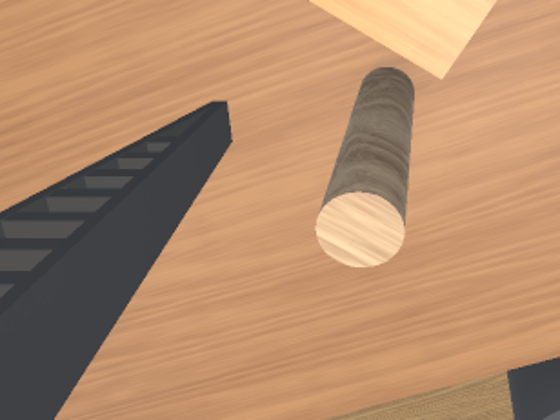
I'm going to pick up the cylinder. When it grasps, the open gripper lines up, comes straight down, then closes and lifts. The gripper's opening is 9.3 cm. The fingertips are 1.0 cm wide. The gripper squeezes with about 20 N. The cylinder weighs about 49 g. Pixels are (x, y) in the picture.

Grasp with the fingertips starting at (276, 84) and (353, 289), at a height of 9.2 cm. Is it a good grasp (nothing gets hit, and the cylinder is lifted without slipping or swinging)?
No
